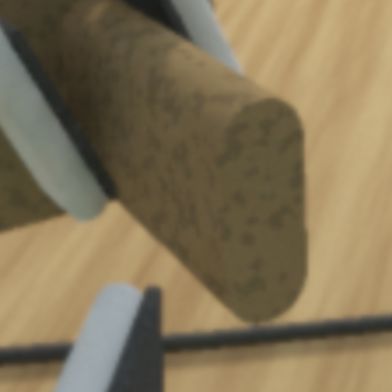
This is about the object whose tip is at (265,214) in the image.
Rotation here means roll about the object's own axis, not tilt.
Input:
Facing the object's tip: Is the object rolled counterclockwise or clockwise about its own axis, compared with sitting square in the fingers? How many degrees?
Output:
25° clockwise
